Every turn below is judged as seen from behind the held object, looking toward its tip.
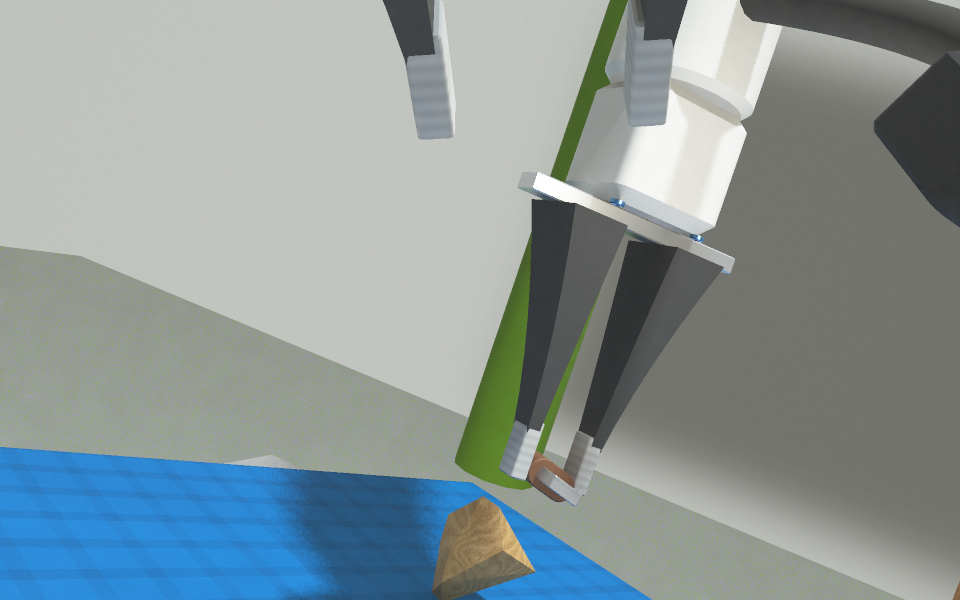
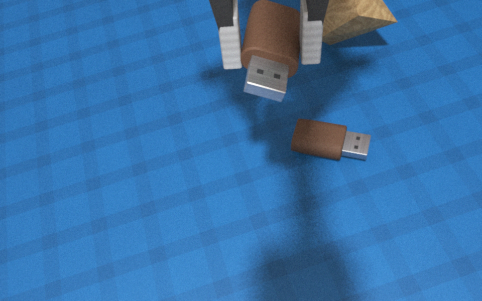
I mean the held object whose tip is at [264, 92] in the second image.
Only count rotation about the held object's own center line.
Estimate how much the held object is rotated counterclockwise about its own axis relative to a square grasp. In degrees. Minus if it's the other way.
+18
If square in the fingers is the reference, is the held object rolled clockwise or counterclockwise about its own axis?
counterclockwise
